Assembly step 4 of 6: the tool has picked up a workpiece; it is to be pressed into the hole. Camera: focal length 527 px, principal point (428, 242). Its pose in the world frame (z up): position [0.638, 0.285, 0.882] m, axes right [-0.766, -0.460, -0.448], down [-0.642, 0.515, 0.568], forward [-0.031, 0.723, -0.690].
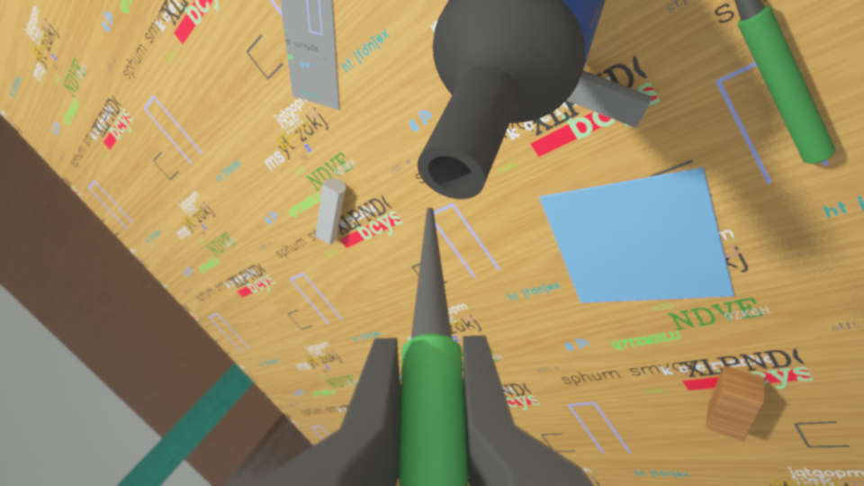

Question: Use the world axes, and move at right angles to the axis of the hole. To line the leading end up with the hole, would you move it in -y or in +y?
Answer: +y

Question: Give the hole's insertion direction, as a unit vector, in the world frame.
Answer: [0.20, -0.15, -0.97]

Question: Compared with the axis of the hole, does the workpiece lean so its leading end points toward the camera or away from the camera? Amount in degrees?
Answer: Away, 6.6°

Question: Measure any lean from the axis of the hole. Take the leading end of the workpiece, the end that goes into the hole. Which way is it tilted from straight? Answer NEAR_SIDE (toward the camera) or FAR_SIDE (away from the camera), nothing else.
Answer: FAR_SIDE

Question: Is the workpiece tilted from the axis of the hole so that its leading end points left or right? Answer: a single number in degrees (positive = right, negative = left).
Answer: -19.5

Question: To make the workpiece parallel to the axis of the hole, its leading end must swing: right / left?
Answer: Right

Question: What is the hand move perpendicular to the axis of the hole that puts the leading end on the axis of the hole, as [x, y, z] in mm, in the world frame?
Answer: [-1.7, 5.9, -1.3]

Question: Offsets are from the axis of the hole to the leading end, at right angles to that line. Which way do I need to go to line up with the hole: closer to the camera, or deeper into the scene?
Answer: Deeper into the scene.

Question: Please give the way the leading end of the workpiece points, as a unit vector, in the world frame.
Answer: [0.50, 0.03, -0.87]
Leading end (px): (430, 209)
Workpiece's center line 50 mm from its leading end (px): (432, 406)
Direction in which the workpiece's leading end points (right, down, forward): [-0.01, -0.80, 0.60]
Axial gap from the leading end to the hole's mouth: 19.0 mm
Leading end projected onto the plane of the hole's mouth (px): (454, 159)
